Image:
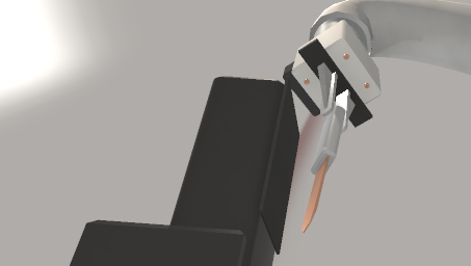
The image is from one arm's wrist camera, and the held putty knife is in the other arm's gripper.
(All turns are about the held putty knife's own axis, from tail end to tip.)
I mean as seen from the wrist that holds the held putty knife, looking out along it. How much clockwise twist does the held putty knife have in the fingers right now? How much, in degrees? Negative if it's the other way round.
28
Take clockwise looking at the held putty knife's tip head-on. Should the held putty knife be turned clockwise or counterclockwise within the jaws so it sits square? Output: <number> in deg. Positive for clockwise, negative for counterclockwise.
28
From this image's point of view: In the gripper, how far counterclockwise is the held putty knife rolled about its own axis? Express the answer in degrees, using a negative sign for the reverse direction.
28
